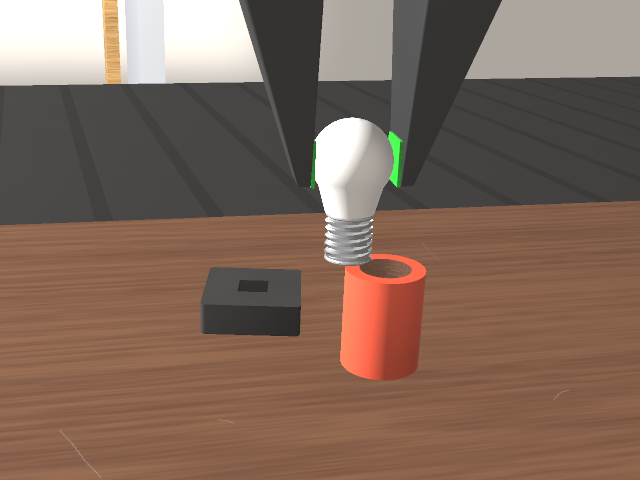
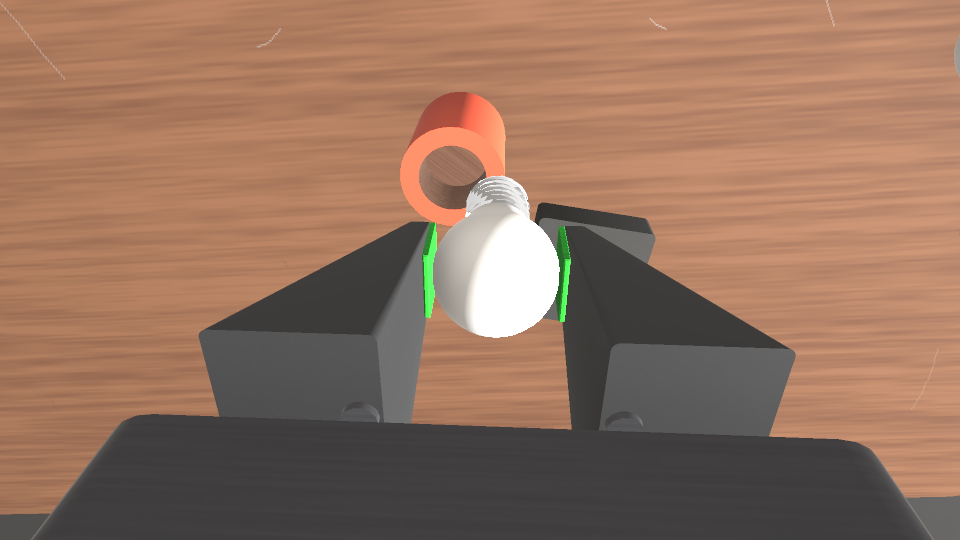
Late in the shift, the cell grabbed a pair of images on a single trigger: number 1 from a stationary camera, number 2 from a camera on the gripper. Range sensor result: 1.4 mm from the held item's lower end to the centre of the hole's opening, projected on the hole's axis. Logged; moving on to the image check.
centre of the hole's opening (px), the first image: [385, 268]
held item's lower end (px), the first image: [347, 258]
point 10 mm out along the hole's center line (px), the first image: [387, 241]
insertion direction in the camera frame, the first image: [-0.04, 0.94, 0.34]
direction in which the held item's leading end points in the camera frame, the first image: [-0.03, 0.95, 0.30]
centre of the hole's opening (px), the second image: [452, 178]
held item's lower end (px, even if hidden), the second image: [498, 203]
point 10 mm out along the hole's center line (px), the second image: [449, 193]
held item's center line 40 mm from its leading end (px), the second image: [495, 285]
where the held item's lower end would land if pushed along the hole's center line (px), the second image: [498, 201]
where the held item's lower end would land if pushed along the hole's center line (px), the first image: [347, 262]
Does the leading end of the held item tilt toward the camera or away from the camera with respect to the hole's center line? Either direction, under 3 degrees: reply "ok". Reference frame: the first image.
ok
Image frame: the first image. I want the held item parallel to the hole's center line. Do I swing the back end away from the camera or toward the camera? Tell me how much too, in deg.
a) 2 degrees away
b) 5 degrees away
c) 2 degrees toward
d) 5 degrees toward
c
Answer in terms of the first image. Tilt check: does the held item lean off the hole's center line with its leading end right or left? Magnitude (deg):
0 degrees
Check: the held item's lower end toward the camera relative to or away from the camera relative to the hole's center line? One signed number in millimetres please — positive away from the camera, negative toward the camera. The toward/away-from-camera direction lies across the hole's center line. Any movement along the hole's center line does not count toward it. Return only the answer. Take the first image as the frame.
3.2
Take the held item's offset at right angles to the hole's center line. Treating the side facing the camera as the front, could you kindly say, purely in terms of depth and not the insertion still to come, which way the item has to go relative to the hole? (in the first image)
Toward the front
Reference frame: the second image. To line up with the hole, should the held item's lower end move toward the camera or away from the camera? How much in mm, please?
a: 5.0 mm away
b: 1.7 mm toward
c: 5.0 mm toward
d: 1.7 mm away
c
